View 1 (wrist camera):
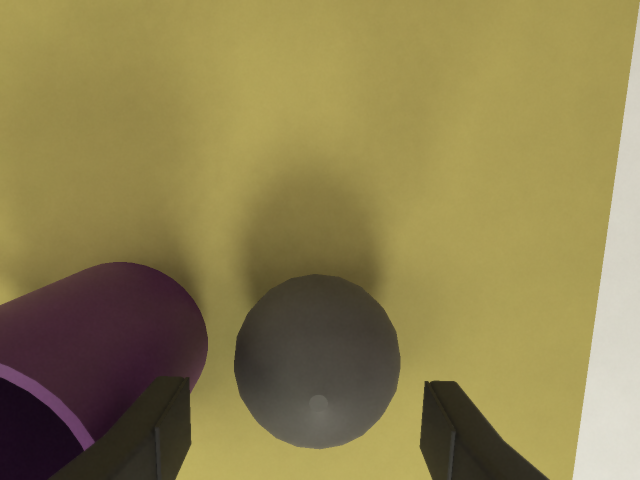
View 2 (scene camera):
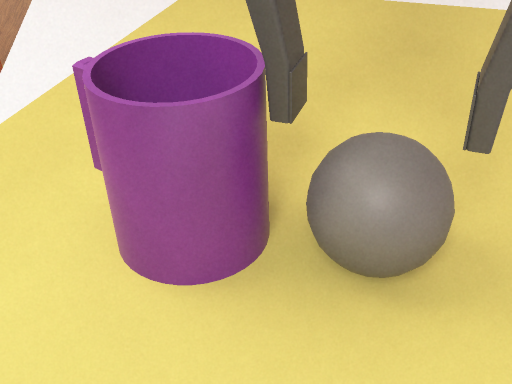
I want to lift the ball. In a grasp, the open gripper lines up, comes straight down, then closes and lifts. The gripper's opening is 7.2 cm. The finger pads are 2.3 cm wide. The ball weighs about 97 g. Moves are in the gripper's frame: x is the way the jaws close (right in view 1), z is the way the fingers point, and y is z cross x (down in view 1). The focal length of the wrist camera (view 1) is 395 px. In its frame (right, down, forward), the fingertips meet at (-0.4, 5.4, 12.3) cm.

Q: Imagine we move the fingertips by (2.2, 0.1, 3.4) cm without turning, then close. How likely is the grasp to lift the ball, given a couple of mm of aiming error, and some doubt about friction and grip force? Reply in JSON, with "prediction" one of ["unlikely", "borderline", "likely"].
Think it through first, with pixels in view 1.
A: Open fingertips: (272, 362) and (453, 365)
Their height above the table: 4.1 cm
Way in: a finger hits the ball at (266, 396).
Answer: {"prediction": "unlikely"}
